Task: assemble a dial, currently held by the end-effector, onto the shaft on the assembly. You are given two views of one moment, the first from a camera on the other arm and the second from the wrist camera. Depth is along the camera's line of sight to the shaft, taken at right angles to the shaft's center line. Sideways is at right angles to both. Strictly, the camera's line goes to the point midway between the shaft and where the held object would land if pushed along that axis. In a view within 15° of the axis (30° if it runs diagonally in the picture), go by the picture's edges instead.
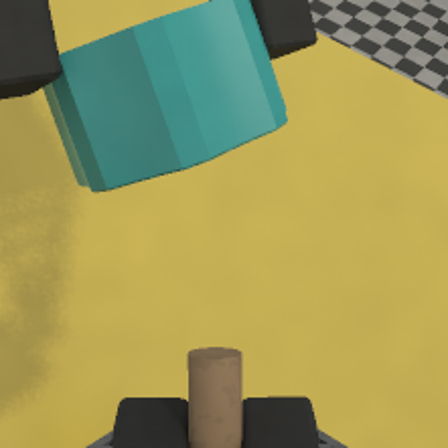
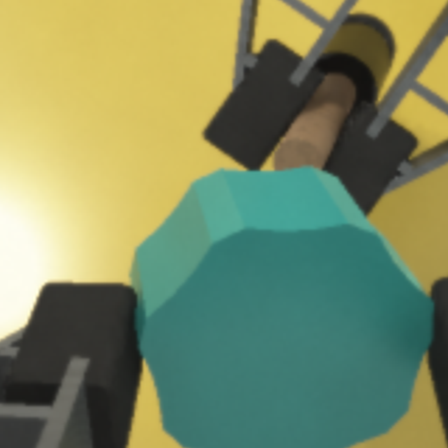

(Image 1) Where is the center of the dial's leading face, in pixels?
(185, 150)
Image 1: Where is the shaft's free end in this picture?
(214, 352)
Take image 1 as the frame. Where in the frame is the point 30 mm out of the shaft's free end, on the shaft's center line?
(212, 104)
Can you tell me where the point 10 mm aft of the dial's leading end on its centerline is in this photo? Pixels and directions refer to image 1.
(158, 75)
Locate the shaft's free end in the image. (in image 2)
(297, 162)
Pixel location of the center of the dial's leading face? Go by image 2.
(261, 282)
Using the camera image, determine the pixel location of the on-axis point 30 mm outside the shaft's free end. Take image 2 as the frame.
(245, 255)
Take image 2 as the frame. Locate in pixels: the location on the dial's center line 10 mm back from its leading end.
(279, 325)
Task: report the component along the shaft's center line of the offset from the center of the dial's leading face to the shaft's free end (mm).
24.6
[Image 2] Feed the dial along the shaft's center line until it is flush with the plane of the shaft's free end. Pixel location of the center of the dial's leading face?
(301, 203)
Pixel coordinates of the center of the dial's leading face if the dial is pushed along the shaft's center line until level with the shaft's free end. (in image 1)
(187, 345)
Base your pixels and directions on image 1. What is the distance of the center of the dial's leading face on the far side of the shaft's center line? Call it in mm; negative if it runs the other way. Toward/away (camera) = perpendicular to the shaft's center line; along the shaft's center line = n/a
4.4
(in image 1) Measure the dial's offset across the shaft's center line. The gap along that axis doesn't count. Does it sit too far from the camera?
Yes.
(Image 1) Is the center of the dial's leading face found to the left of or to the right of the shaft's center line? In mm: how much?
3.4 mm left
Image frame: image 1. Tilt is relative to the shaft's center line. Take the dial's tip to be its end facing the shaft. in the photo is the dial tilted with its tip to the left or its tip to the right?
right
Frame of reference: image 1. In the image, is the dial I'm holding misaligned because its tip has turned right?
Yes
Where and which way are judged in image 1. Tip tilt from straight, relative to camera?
11° away from the camera.
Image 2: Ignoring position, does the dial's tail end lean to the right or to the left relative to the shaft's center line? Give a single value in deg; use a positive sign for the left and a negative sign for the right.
-20
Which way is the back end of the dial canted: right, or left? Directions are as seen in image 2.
It's canted right.
